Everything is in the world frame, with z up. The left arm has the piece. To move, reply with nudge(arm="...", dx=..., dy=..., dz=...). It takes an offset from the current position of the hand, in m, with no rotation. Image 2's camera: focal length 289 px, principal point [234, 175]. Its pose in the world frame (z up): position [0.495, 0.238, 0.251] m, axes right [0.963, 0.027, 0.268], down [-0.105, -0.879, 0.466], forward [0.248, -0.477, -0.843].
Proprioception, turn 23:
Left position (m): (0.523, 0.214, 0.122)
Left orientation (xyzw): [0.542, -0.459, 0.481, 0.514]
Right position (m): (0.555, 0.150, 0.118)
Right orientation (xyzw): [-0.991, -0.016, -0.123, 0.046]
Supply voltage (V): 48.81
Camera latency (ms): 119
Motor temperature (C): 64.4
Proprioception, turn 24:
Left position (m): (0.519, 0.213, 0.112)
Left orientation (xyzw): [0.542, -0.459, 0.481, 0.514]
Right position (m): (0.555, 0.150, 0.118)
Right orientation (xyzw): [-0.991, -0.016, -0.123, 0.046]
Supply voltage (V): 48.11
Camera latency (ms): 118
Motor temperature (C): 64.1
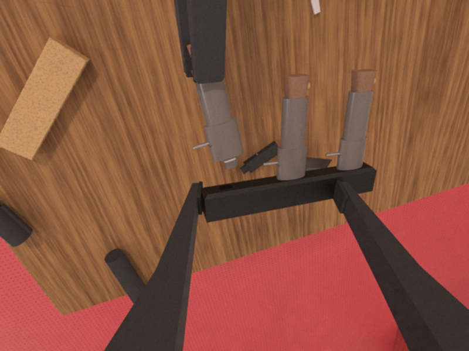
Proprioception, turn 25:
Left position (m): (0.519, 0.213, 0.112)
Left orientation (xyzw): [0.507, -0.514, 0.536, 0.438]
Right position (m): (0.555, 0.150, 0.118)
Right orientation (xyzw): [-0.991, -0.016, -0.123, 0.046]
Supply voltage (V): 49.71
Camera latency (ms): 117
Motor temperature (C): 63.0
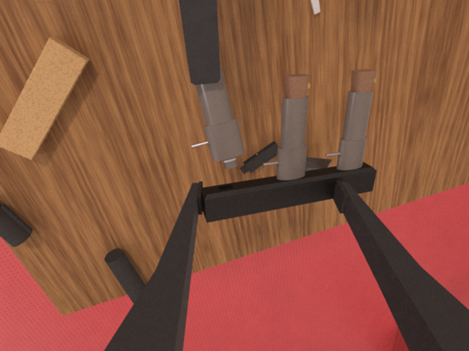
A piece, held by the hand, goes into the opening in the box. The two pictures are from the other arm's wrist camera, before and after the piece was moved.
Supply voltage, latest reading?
49.71 V

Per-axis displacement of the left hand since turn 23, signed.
(-0.004, -0.001, -0.010)

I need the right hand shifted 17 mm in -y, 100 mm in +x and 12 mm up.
nudge(arm="right", dx=0.100, dy=-0.017, dz=0.012)
